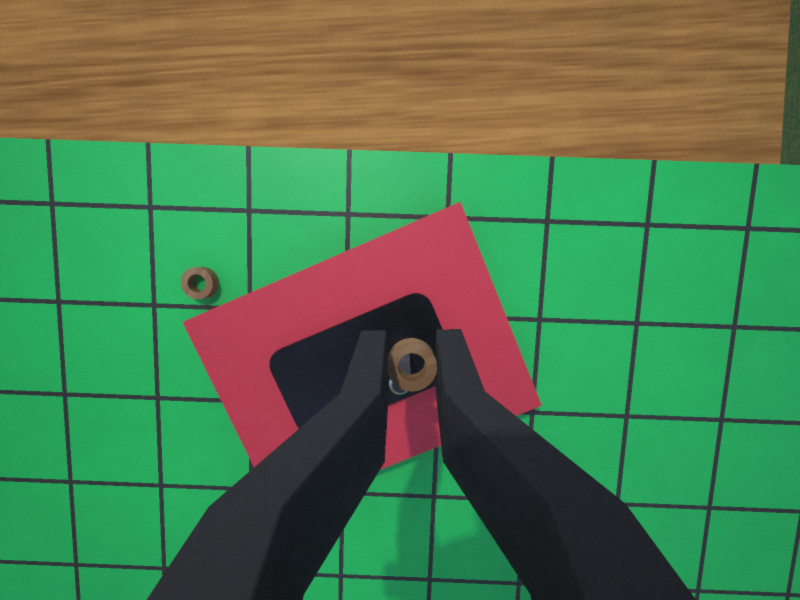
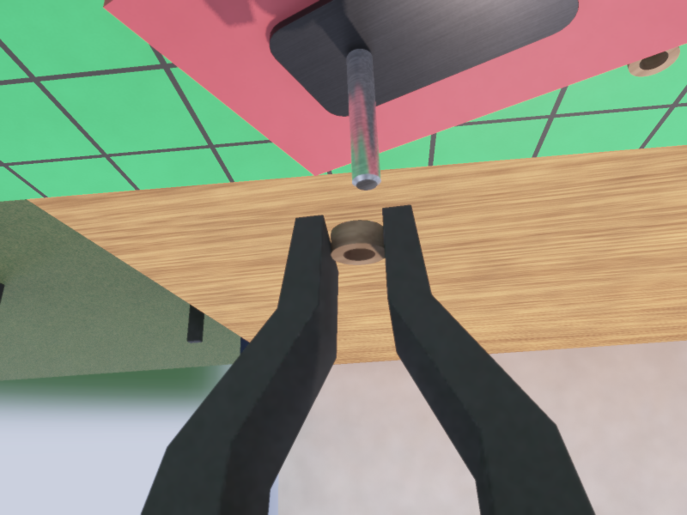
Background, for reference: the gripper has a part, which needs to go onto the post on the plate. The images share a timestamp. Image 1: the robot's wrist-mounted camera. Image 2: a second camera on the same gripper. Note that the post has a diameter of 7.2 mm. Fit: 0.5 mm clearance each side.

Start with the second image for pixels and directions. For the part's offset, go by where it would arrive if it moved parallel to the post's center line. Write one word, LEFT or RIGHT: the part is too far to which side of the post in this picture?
LEFT

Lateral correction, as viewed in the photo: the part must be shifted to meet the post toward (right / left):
Right

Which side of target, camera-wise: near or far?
Far.
